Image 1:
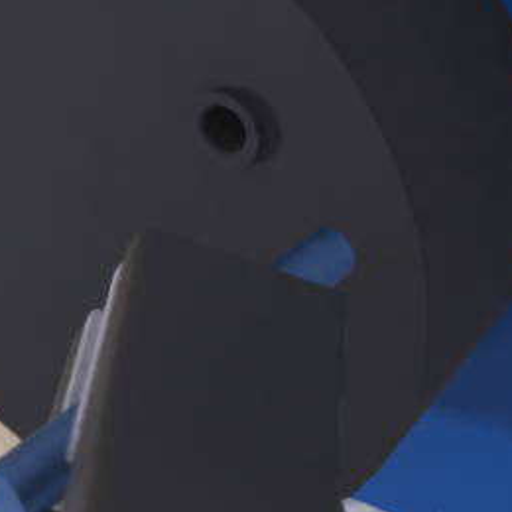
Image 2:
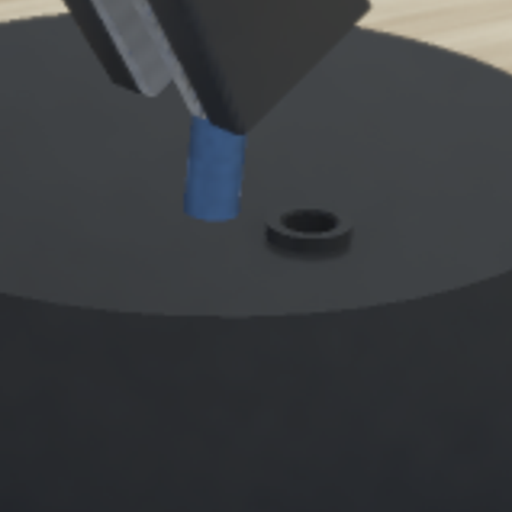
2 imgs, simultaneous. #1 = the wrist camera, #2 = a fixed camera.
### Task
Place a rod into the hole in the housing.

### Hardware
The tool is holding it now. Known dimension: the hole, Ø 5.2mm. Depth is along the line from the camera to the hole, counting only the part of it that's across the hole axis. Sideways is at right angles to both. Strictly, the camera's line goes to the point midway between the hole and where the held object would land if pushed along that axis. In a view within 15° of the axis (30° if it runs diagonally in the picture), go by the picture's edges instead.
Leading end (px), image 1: (331, 252)
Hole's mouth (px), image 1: (222, 130)
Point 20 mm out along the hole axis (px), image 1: (85, 225)
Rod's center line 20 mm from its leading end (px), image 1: (181, 365)
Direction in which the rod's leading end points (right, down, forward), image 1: [0.51, -0.33, 0.79]
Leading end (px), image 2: (211, 210)
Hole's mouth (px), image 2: (309, 221)
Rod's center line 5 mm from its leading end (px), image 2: (216, 157)
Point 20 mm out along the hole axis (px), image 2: (321, 24)
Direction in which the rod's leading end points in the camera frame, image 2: [-0.12, 0.97, 0.22]
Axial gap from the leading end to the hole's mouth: 7.1 mm
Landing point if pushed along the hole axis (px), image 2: (207, 283)
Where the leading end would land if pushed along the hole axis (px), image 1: (370, 215)
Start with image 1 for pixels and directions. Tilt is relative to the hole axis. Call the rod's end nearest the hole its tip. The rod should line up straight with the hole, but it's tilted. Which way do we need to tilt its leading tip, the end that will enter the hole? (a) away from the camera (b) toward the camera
a
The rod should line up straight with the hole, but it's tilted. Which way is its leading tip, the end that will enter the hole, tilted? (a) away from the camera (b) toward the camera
b
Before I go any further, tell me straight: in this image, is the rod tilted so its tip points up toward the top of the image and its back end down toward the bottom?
No
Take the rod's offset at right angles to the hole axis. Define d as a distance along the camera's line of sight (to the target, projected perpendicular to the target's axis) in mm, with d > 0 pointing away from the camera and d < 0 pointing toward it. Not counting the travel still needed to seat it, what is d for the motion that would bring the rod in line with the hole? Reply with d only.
8.3
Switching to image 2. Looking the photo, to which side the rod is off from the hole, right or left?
Left
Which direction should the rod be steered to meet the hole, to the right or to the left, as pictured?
It should be steered to the right.
